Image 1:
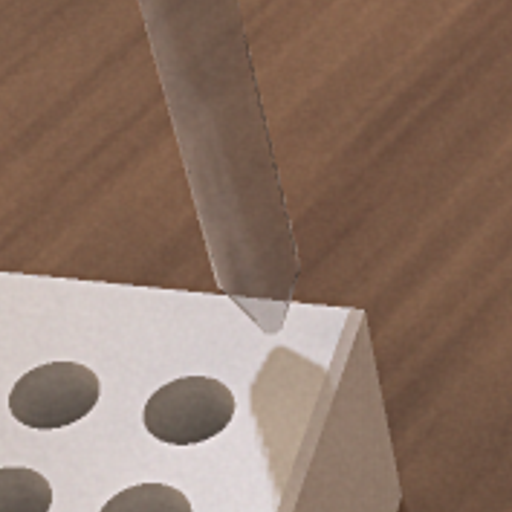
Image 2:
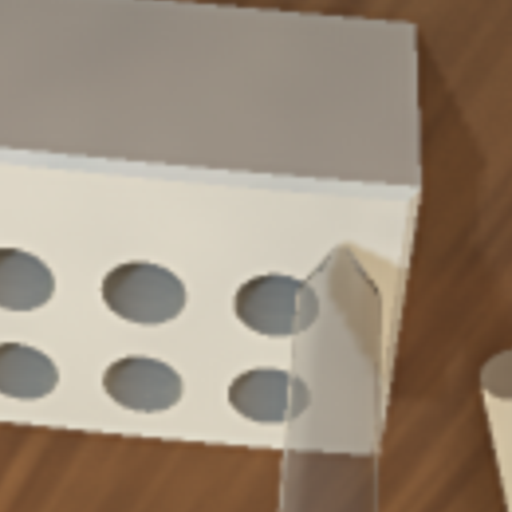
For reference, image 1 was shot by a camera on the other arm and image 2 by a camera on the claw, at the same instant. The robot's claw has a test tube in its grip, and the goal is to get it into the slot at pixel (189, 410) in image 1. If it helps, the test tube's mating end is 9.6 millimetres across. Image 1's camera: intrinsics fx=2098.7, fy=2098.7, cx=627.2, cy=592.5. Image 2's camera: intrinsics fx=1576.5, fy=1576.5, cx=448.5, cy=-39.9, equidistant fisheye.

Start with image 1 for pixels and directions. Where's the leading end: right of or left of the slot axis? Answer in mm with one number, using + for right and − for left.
+11.7

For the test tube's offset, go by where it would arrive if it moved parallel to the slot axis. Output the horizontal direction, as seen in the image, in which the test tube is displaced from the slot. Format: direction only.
right

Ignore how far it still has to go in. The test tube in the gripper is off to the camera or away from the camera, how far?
Away from the camera, 7.1 mm.

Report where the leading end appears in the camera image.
(272, 327)

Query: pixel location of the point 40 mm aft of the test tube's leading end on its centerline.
(198, 40)

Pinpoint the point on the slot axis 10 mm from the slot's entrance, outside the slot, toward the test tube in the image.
(170, 349)

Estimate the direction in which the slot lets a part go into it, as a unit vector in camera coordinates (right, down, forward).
[0.04, 0.60, 0.80]

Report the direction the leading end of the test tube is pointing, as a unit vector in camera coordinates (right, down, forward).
[0.05, 0.63, 0.78]

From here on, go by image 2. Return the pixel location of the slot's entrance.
(276, 306)

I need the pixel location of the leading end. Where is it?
(341, 253)

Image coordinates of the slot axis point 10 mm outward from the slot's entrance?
(272, 364)

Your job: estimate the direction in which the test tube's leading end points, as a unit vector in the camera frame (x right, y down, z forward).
[-0.02, -0.48, 0.88]

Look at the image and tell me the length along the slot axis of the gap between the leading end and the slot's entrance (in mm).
2.5 mm

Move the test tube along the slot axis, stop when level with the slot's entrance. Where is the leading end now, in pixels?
(341, 239)

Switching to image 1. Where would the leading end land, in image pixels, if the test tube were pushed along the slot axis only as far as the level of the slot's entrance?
(276, 342)
